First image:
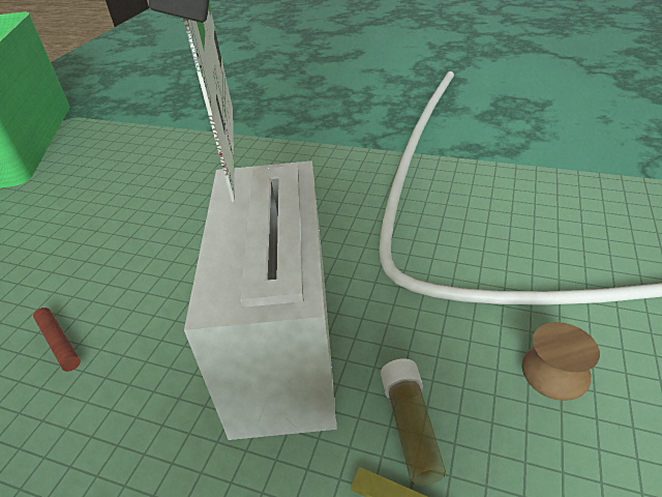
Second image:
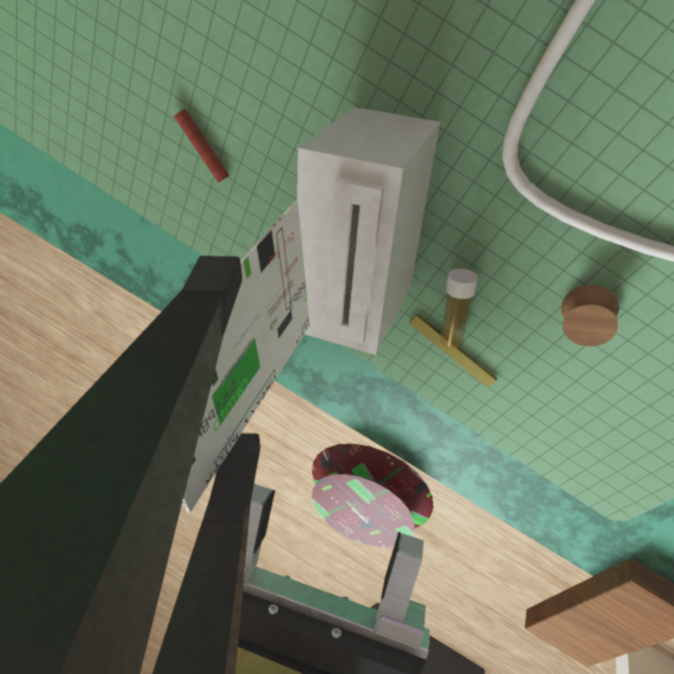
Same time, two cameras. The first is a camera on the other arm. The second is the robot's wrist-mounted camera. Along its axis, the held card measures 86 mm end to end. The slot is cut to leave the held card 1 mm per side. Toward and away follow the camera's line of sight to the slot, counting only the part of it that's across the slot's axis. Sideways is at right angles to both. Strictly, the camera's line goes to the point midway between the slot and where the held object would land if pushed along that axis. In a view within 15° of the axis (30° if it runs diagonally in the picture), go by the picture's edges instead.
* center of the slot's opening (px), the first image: [273, 221]
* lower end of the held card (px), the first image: [232, 150]
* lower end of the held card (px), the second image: [303, 268]
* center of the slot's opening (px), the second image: [349, 269]
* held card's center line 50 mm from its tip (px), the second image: [235, 360]
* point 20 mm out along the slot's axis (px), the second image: [331, 295]
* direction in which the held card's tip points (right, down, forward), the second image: [0.36, -0.63, 0.69]
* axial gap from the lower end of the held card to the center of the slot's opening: 2.3 cm
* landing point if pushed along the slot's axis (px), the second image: [327, 241]
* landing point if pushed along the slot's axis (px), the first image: [245, 206]
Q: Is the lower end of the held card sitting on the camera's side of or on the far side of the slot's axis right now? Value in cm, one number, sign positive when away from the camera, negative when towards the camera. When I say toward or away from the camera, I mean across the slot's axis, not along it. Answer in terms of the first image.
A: 1.2
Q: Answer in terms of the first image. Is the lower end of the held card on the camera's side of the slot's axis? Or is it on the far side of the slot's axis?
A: far side
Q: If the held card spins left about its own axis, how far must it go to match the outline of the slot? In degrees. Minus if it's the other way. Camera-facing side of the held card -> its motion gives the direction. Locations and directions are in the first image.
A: 4
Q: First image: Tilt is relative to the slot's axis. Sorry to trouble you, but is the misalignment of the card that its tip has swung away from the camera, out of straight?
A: Yes
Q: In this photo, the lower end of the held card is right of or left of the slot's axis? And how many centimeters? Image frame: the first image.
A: left, 0.9 cm
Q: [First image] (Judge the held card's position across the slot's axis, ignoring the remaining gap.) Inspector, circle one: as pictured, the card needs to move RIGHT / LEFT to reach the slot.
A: Right
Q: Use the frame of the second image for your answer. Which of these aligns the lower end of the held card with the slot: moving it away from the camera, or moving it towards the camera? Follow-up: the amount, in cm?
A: away, 0.4 cm
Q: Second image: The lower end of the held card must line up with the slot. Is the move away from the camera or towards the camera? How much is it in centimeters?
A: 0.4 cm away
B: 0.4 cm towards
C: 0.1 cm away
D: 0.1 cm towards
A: A
